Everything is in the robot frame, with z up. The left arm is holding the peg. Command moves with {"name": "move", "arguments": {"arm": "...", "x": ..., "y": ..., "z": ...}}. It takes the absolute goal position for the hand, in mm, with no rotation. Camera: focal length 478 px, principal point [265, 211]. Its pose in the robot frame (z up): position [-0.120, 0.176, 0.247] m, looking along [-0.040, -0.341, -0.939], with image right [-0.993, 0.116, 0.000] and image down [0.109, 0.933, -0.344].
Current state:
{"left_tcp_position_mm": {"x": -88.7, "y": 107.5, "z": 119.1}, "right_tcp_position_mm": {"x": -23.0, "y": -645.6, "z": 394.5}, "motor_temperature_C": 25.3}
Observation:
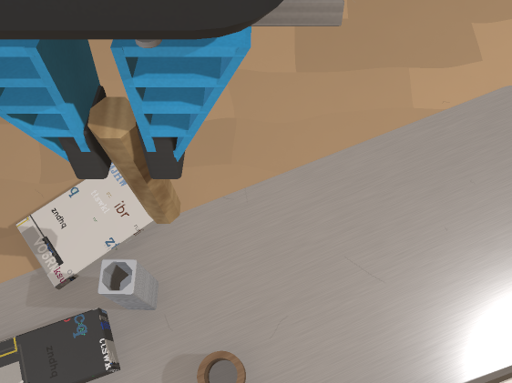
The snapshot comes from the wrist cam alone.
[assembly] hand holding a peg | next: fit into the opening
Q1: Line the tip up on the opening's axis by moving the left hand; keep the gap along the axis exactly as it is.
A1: {"name": "move", "arguments": {"arm": "left", "x": -62.2, "y": 124.9, "z": 119.1}}
